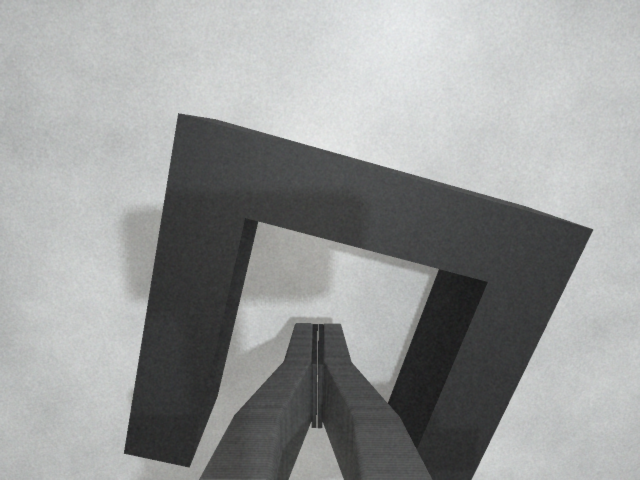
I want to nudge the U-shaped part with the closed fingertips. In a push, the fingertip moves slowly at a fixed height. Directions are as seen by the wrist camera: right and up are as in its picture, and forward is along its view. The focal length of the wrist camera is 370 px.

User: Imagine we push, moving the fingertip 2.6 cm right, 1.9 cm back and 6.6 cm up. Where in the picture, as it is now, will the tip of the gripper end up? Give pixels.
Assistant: (409, 141)

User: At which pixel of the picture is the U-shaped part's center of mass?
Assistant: (343, 296)

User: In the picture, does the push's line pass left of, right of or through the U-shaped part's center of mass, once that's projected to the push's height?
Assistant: Through it

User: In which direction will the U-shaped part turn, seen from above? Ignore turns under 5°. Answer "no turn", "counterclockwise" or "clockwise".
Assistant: no turn
